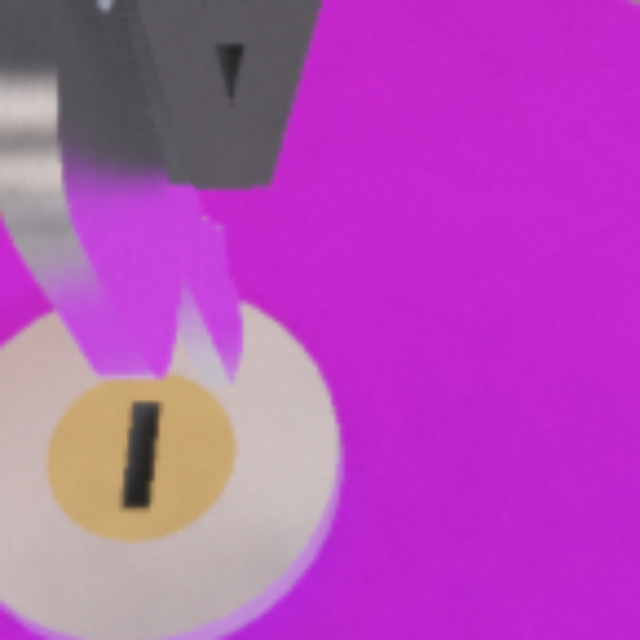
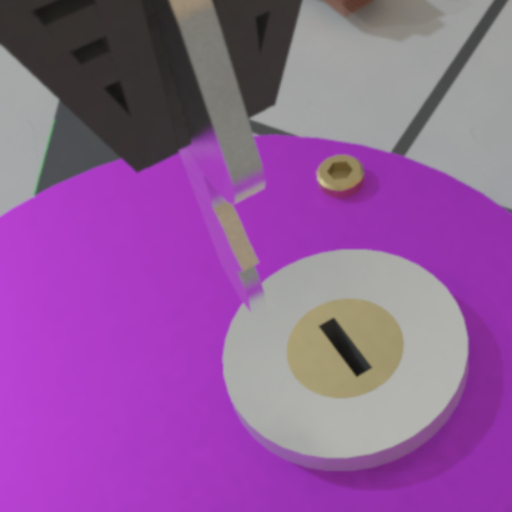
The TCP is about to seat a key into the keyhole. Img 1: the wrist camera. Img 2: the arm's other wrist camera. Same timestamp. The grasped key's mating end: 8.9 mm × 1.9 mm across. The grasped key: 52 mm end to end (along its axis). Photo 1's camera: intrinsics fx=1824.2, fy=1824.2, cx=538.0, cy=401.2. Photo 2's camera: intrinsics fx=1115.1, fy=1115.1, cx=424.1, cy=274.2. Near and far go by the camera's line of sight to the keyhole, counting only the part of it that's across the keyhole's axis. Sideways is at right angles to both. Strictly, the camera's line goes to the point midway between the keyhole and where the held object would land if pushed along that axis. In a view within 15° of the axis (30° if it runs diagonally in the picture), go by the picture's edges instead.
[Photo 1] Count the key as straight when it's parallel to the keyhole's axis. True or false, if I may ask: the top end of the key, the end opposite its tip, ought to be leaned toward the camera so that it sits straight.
False

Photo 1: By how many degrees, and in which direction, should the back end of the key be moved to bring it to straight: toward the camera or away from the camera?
6°, away from the camera

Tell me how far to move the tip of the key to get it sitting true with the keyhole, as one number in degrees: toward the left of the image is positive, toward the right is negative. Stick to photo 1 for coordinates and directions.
2°

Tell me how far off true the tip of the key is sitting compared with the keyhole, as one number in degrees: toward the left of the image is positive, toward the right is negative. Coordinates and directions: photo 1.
-2°
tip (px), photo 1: (228, 342)
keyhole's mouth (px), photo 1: (141, 454)
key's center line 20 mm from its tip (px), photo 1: (176, 216)
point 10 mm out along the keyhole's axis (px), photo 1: (115, 398)
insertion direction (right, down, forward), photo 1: [0.00, 0.45, 0.90]
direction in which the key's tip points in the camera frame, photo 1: [0.00, 0.35, 0.94]
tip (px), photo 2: (253, 301)
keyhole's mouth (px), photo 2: (345, 346)
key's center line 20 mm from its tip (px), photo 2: (206, 170)
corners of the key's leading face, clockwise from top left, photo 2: (240, 298), (255, 290), (266, 304), (251, 313)
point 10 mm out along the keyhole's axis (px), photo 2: (335, 302)
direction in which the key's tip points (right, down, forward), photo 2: [0.11, 0.66, 0.75]
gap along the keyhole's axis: 18.4 mm
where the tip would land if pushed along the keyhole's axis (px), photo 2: (279, 386)
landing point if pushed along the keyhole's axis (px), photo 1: (263, 452)
